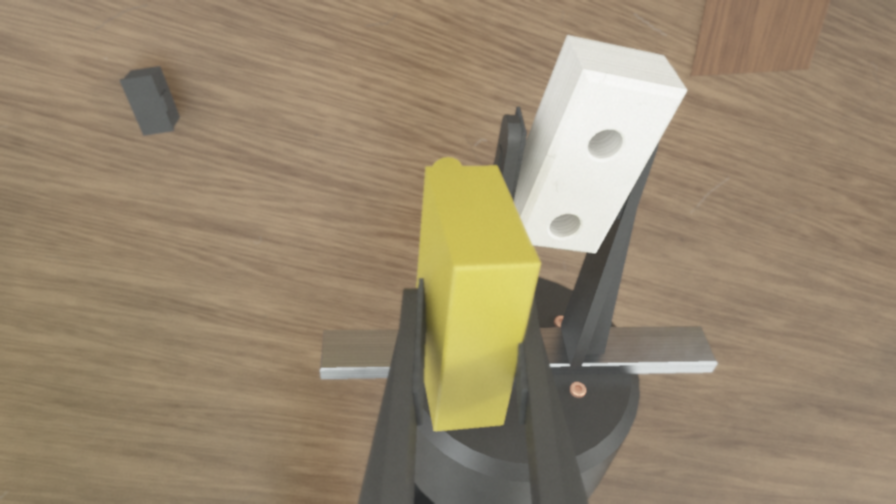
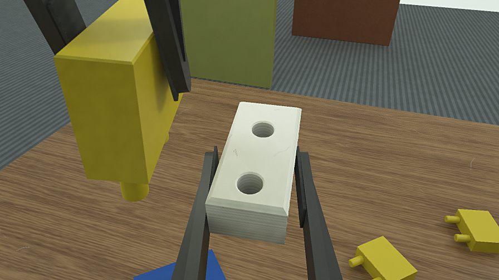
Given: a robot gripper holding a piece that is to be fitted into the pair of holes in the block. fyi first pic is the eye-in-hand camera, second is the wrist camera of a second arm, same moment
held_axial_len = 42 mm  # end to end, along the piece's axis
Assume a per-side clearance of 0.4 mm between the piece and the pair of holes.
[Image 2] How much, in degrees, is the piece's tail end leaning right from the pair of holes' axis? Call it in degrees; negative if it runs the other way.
6
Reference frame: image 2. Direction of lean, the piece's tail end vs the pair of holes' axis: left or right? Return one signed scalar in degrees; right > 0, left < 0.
6
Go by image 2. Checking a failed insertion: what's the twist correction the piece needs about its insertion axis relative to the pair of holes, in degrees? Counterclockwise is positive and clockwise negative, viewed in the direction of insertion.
-8°
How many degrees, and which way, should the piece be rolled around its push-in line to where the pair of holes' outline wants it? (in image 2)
8° clockwise.
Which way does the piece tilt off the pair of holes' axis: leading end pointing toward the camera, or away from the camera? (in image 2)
toward
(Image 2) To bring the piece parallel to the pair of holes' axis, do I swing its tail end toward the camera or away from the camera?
toward
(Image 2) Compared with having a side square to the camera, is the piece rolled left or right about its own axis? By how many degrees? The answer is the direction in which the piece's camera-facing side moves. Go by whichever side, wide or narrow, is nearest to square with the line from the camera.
20° left
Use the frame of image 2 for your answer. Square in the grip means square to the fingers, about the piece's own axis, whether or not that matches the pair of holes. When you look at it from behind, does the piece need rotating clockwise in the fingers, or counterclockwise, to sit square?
counterclockwise
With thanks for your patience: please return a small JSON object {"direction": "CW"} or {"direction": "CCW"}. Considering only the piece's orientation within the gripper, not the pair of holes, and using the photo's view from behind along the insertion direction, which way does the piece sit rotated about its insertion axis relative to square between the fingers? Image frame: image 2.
{"direction": "CW"}
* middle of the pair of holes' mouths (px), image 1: (584, 188)
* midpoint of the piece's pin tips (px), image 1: (441, 215)
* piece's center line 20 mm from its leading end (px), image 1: (458, 273)
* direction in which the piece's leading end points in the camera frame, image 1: [-0.17, -0.62, 0.76]
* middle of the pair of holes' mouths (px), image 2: (257, 153)
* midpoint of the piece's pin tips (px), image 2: (147, 164)
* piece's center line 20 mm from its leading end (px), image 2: (140, 106)
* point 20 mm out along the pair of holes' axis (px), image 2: (257, 101)
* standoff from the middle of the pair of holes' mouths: 2 mm
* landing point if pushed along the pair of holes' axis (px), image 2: (149, 168)
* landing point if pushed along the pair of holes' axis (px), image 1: (441, 209)
